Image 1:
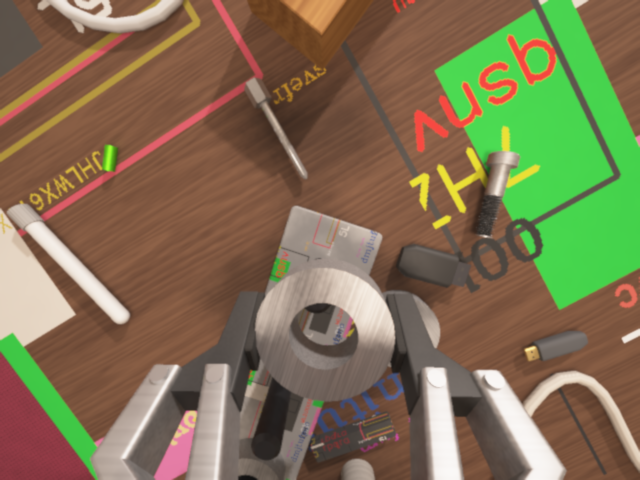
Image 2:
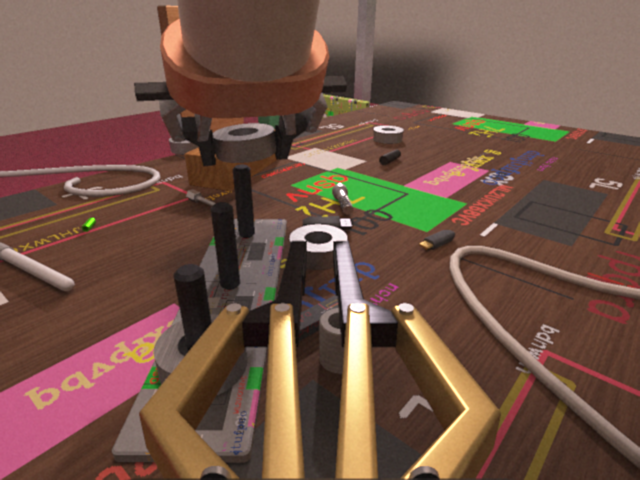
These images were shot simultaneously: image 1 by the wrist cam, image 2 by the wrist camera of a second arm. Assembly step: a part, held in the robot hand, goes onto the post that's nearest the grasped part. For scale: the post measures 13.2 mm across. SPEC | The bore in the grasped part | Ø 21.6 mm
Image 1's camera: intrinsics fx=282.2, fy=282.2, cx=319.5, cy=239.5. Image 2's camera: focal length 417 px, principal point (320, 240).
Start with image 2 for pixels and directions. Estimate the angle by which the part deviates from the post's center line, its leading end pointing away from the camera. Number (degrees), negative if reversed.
1
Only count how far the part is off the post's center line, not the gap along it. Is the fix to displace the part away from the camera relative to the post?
Yes
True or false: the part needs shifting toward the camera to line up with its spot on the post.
False
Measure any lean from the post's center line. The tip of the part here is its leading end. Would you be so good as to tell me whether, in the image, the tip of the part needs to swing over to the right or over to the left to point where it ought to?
It needs to swing 4° over to the left.
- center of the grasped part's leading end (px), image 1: (326, 316)
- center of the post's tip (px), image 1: (316, 299)
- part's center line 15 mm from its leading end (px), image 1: (323, 335)
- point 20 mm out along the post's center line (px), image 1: (314, 319)
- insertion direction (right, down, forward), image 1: [0.02, -0.12, 0.99]
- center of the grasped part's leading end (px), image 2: (246, 152)
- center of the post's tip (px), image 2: (241, 166)
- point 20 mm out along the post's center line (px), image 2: (238, 139)
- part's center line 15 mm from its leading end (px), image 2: (243, 132)
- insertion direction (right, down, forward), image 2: [-0.01, 0.88, 0.48]
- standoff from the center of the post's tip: 11 mm
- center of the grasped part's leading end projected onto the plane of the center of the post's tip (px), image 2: (247, 167)
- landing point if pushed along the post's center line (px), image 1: (326, 306)
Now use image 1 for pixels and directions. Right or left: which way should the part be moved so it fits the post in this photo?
left
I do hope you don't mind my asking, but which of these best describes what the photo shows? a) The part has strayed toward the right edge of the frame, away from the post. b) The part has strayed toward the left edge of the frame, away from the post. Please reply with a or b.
a
